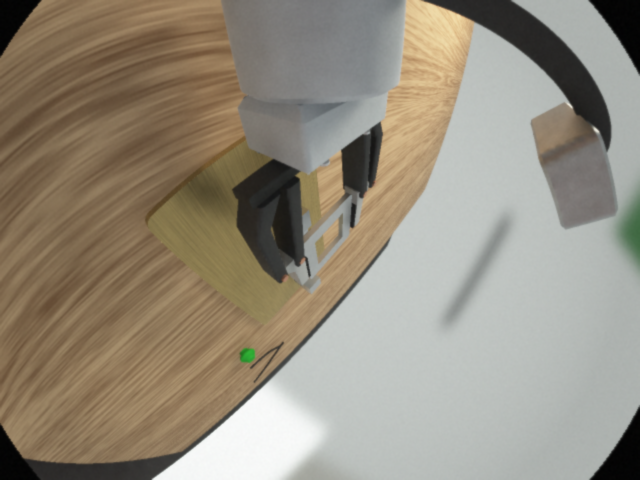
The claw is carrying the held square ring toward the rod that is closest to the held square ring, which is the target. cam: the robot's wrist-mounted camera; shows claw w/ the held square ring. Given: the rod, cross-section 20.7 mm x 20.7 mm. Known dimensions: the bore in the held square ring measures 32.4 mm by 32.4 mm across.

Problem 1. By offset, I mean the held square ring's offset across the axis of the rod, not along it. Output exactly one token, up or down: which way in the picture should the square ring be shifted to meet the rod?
down

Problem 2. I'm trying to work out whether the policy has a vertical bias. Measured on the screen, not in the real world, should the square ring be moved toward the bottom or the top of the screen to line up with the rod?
Bottom

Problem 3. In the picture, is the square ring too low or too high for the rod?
It's too high in the picture.
